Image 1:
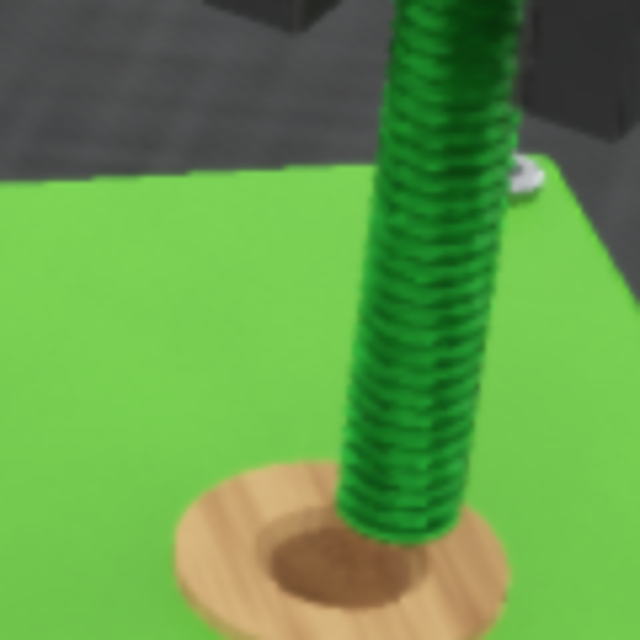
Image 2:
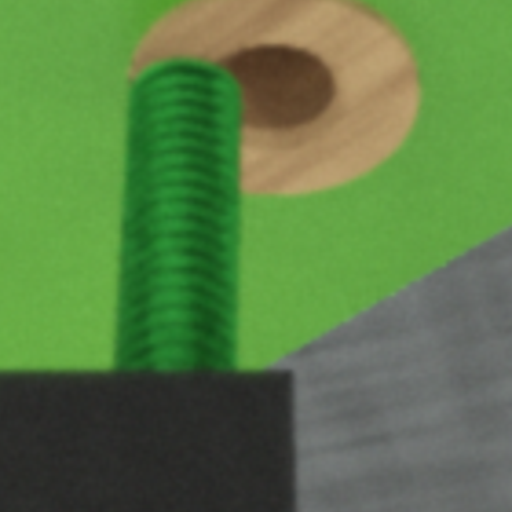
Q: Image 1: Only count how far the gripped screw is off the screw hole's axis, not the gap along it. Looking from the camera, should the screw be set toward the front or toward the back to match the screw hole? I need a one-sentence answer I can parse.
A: It should be set toward the front.
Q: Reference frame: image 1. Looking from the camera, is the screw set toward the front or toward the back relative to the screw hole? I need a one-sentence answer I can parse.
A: It is set toward the back.
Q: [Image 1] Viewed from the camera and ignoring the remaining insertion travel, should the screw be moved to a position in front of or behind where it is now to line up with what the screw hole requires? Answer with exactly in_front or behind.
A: in_front
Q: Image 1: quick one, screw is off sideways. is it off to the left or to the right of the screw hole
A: to the right
